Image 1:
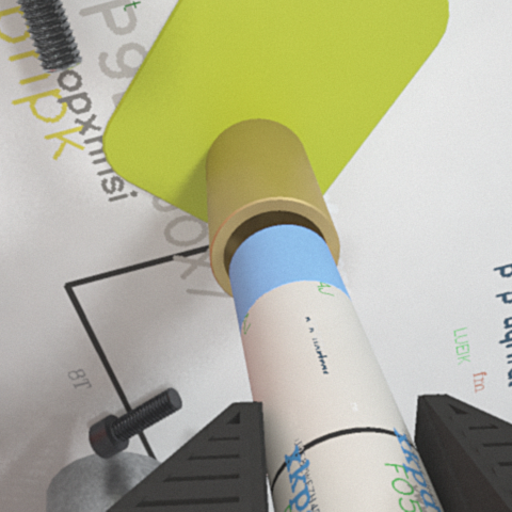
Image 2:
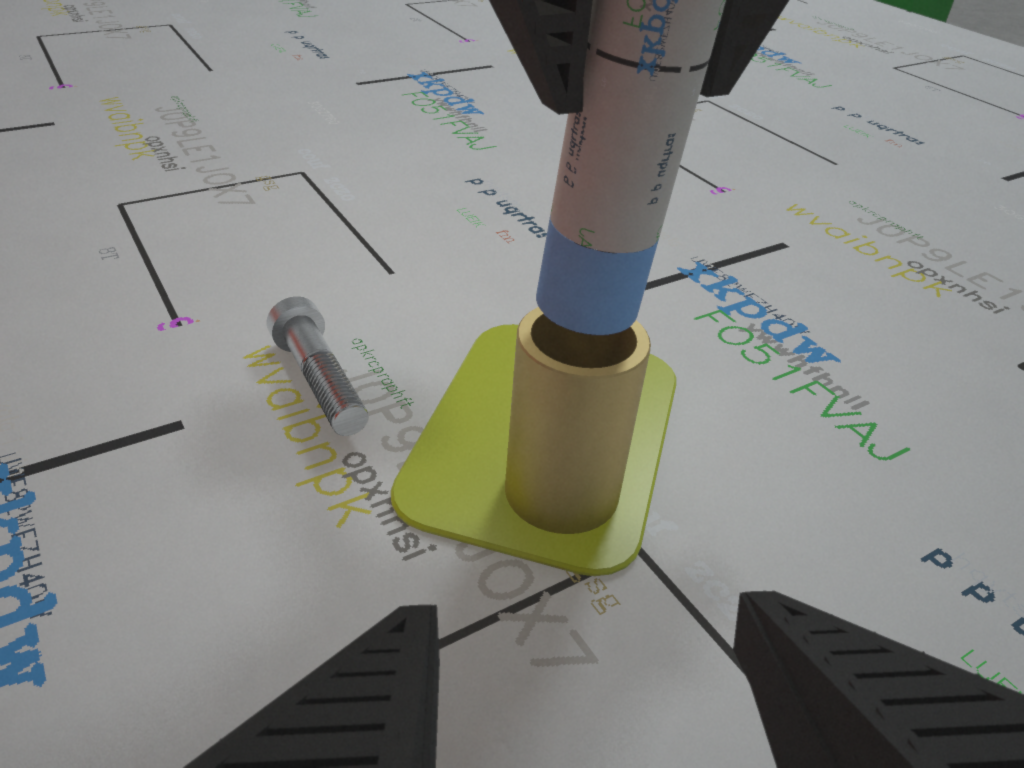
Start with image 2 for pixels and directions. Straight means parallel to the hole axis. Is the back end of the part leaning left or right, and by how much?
Right, 4°
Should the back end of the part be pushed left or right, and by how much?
Left, 4°
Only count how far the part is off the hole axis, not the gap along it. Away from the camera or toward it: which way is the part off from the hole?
away
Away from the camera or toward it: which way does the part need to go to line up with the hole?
toward
